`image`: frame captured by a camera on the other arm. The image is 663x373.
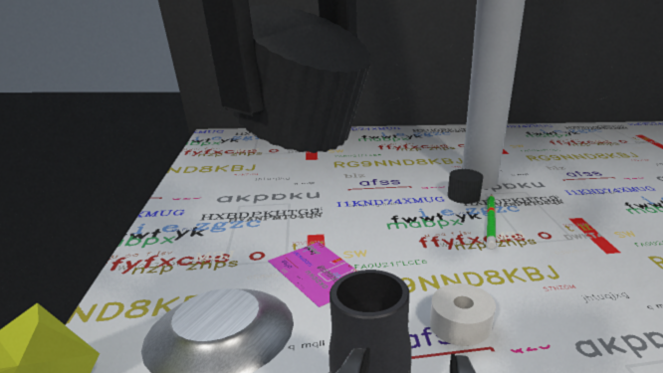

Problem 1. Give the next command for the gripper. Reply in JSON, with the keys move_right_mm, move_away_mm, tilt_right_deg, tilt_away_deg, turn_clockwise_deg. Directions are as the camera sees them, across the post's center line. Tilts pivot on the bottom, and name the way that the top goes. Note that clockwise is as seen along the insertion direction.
{"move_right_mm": 25.6, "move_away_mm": -4.8, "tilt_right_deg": -16, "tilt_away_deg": 15, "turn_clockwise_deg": 0}
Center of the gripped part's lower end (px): (293, 117)
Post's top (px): (369, 291)
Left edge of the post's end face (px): (330, 293)
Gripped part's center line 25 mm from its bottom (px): (306, 46)
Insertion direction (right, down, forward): [-0.04, 0.83, 0.55]
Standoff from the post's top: 75 mm
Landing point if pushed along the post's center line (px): (311, 288)
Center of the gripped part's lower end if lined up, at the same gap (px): (367, 120)
